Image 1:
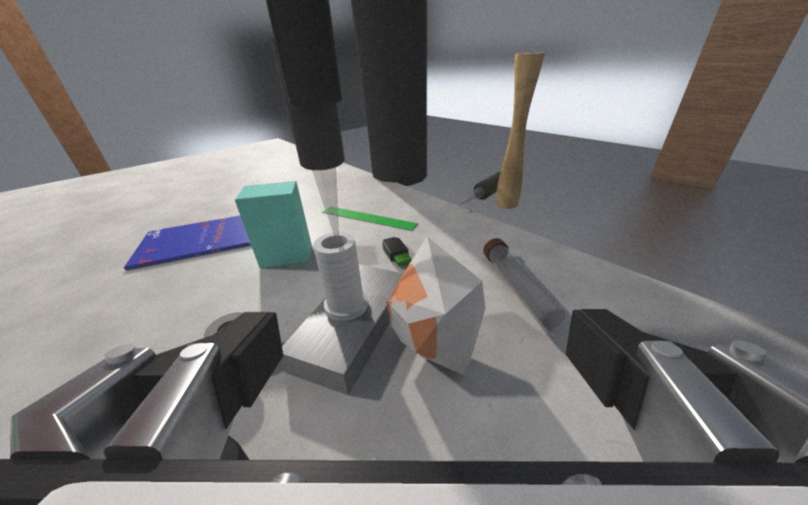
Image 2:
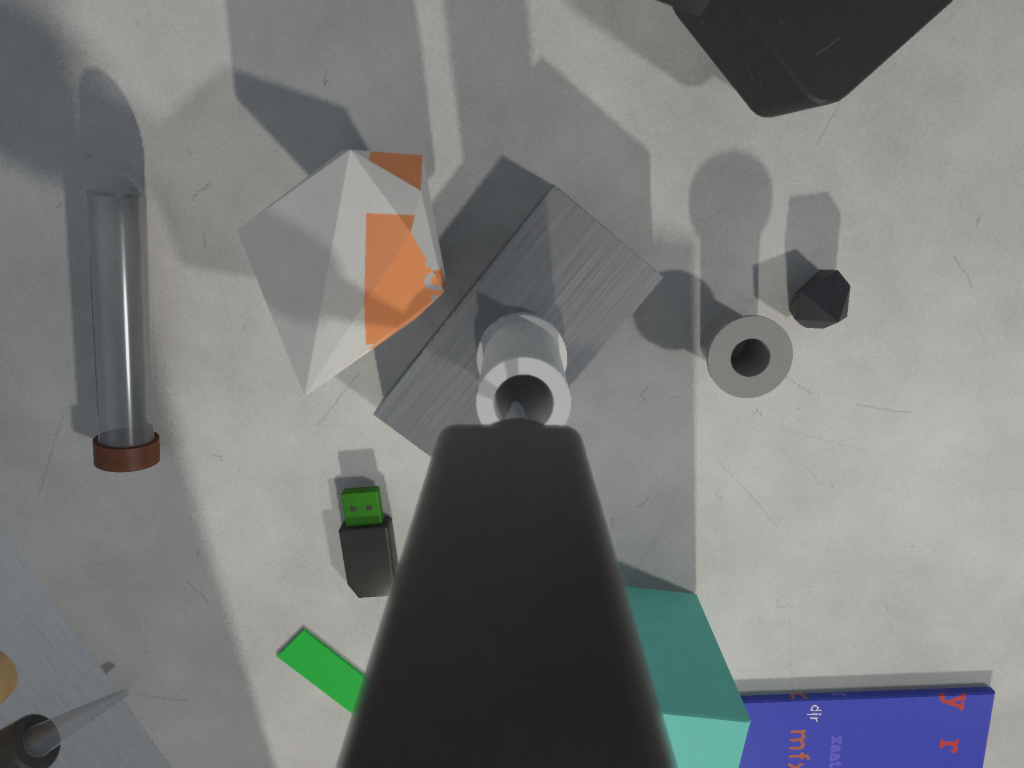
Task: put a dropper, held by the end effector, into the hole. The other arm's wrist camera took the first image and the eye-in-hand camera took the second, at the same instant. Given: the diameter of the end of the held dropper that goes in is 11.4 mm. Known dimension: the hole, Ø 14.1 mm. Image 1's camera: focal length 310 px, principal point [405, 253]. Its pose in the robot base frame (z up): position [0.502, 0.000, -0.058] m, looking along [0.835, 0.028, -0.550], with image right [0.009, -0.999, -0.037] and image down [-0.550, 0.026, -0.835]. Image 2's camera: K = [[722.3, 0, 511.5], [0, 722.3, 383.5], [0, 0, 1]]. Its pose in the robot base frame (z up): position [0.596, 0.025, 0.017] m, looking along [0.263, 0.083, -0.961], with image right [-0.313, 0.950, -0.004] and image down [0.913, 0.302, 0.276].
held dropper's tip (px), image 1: [337, 238]
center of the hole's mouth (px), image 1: [334, 241]
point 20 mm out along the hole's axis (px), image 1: [327, 207]
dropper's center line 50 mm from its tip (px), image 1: [319, 143]
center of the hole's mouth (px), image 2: [523, 403]
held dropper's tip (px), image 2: [515, 406]
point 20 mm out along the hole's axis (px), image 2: [524, 432]
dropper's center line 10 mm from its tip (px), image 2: [516, 419]
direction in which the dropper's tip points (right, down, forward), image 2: [0.00, -0.25, 0.97]
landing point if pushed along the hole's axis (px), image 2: [515, 404]
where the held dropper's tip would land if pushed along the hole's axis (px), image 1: [337, 241]
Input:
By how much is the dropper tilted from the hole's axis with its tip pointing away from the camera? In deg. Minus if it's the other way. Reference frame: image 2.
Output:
1.6
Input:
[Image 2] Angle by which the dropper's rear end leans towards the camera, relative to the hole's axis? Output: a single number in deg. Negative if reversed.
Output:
1.6
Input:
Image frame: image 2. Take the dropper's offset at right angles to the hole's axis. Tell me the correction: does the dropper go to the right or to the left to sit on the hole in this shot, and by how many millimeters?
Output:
To the right, 1.8 millimeters
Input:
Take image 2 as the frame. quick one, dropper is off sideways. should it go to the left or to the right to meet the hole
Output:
to the right
